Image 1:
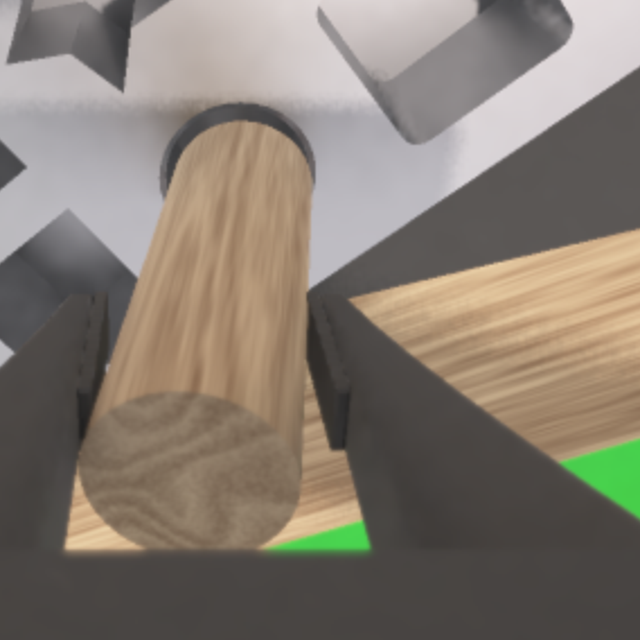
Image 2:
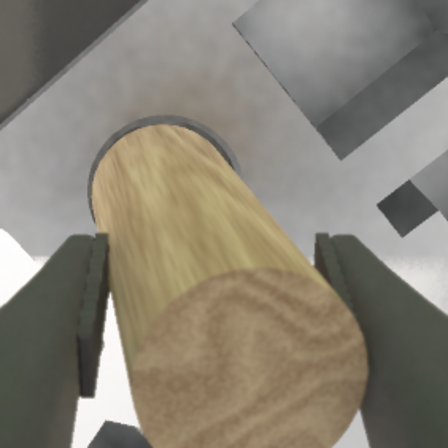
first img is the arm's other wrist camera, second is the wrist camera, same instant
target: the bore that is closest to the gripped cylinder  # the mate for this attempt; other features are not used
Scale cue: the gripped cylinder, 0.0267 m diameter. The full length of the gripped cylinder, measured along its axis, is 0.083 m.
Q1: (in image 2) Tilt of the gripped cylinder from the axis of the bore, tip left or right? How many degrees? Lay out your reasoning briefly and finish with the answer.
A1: Tip at (161, 194)
50 mm back along its center line: (203, 282)
If it were straight, that would be at (155, 281)
The difference has a component of 48.1 px right
At about 7.03 px/mm, that's 48.1 / 7.03 = 6.8 mm
Its rear end leans asin(6.8 / 50) = 8° that way, so its tip points left
Answer: 8° left
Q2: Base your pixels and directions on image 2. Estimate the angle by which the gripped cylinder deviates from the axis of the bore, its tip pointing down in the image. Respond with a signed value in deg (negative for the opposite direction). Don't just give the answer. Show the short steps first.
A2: Tip at (161, 194)
50 mm back along its center line: (203, 282)
If it were straight, that would be at (155, 281)
The difference has a component of 1.9 px down in the image
At about 6.63 px/mm, that's 1.9 / 6.63 = 0.3 mm
Its rear end leans asin(0.3 / 50) = 0° that way
Answer: 0
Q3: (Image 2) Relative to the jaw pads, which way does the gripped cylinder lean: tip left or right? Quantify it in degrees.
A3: 8° left
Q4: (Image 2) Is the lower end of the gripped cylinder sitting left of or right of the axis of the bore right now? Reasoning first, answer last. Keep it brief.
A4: Tip at (161, 194), bore at (166, 193)
Gap along the axis ≈ 3.0 mm
Pushed straight in, it lands at (162, 190)
Its miss has a component of 3.9 px left
Scale that way ≈ 5.16 px/mm
Offset = 3.9 / 5.16 = 0.8 mm
Answer: left
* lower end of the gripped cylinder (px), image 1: (242, 188)
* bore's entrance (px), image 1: (237, 178)
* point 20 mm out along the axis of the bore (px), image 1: (243, 226)
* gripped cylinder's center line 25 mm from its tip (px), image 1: (230, 249)
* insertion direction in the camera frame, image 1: [0.00, -0.57, 0.82]
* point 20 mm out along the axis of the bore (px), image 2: (164, 221)
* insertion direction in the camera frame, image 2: [0.00, -0.33, 0.94]
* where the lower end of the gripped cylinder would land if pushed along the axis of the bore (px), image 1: (241, 181)
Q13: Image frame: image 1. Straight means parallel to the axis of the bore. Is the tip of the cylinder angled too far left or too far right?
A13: Too far right
